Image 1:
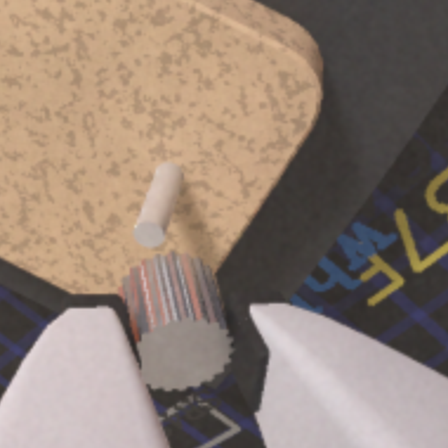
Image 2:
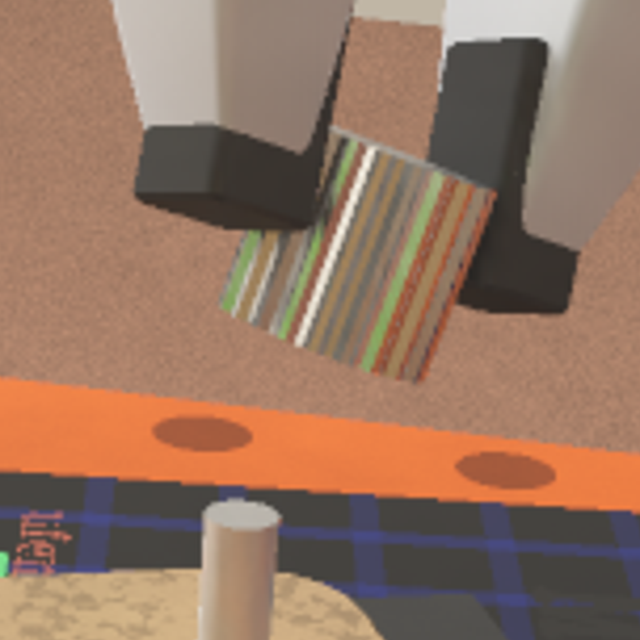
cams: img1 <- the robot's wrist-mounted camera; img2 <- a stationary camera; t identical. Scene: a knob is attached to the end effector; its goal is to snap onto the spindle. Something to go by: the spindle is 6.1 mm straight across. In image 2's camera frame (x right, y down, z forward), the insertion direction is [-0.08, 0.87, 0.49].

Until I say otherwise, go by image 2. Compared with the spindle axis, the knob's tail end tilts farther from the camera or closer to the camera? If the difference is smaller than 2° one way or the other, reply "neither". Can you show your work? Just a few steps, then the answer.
If it were straight, the knob would be seen about 71° from end-on
It's seen about 84° from end-on
Its tail end leans 84 - 71 = 13° farther from the camera, so its leading end points closer to the camera
So: farther
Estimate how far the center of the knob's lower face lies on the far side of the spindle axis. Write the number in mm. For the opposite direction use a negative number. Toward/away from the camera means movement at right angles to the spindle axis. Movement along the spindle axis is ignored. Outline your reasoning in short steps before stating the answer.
Image 2: leading end at (321, 342), spindle at (242, 514)
Image 1: leading end at (166, 289), spindle at (148, 234)
Let g be the gap along the axis, d the offset away from image 2's camera, and s the offset to the right in image 2
s ≈ 5.3 mm
In image 2 it looks 14.2 mm out along the axis: 0.93 g + 0.38 d = 14.2
In image 1 it looks 8.1 mm out along the axis: 0.63 g - 0.7 d + 0.34 s = 8.1
Solving: g = 13.9 mm, d = 3.5 mm
So: +3.5
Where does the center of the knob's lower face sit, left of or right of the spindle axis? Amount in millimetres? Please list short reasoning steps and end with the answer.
Leading end at (321, 342), spindle at (242, 514)
Gap along the axis ≈ 13.9 mm
Pushed straight on, it lands at (307, 503)
Its miss has a component of 64.8 px right
Scale that way ≈ 12.23 px/mm
Offset = 64.8 / 12.23 = 5.3 mm
So: 5.3 mm right
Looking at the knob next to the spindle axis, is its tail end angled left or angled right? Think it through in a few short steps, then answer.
Leading end at (321, 342)
10 mm back along its center line: (365, 223)
If it were straight, that would be at (331, 220)
The difference has a component of 35.5 px right
At about 12.72 px/mm, that's 35.5 / 12.72 = 2.8 mm
Its tail end leans asin(2.8 / 10) = 16° that way, so its leading end points left
So: right
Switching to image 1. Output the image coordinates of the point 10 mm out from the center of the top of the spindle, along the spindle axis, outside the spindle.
(137, 267)
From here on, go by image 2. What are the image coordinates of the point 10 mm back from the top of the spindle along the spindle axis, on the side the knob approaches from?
(250, 398)
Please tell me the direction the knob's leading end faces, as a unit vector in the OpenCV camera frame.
[-0.36, 0.90, 0.27]
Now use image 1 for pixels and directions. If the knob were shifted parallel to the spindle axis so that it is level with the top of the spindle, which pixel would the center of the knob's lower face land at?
(181, 242)
